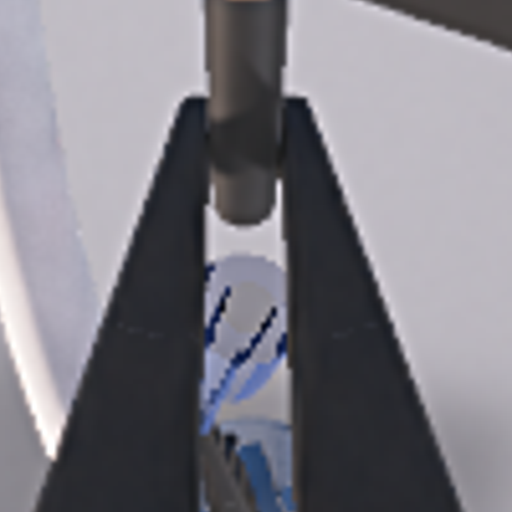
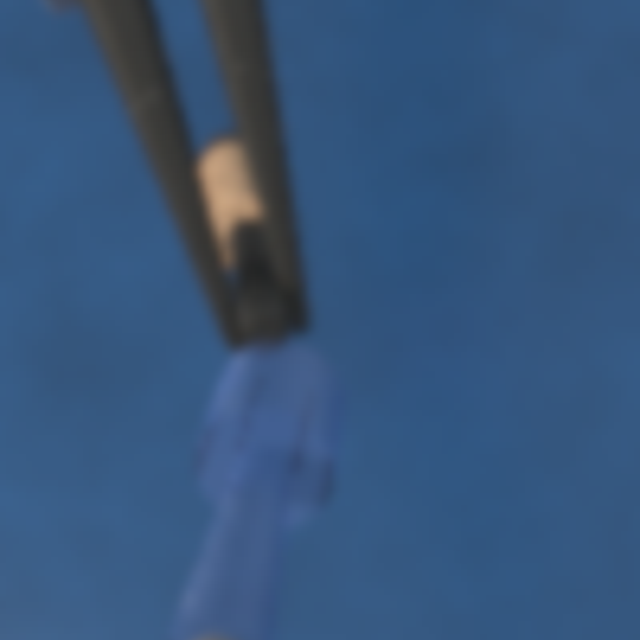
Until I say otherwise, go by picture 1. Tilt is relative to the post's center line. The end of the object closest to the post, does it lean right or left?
It leans right.
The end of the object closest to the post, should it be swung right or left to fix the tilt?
It should be swung left.
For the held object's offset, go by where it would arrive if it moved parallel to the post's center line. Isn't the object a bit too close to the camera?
Yes
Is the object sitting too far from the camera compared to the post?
No
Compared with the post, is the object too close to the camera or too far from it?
Too close
